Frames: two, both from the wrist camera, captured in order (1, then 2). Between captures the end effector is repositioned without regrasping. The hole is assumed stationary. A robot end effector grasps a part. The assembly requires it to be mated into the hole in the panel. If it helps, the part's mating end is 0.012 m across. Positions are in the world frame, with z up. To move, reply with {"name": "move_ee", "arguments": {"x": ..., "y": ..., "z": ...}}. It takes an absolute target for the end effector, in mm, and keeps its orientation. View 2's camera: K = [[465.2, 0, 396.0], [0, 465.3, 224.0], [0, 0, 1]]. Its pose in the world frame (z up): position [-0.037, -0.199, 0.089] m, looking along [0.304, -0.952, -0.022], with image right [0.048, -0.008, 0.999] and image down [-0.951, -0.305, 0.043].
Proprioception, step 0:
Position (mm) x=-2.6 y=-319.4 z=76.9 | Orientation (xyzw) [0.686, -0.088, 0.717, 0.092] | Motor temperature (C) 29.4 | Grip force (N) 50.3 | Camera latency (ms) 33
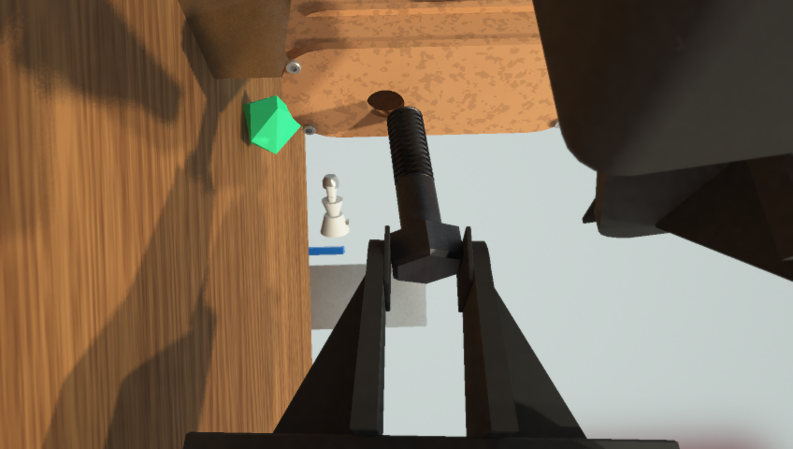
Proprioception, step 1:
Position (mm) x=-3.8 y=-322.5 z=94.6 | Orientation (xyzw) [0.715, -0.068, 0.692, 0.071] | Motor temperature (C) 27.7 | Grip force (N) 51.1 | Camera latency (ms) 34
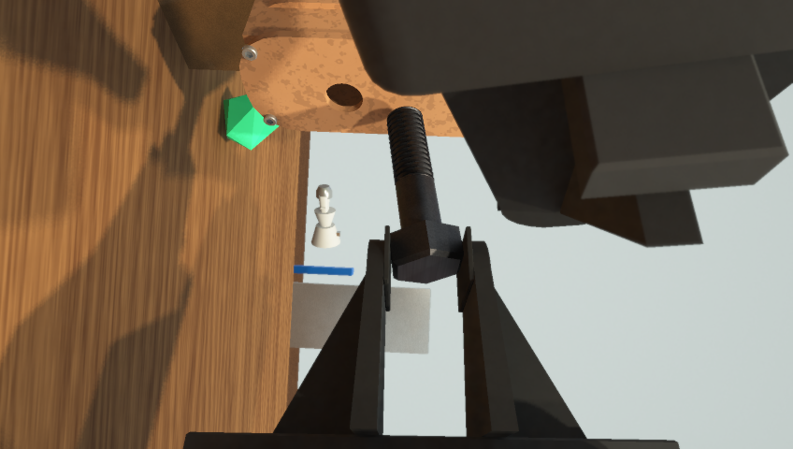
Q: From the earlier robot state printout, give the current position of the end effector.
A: x=-3.8 y=-322.5 z=94.6

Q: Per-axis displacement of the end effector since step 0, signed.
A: x=-1.2 y=-3.1 z=17.7
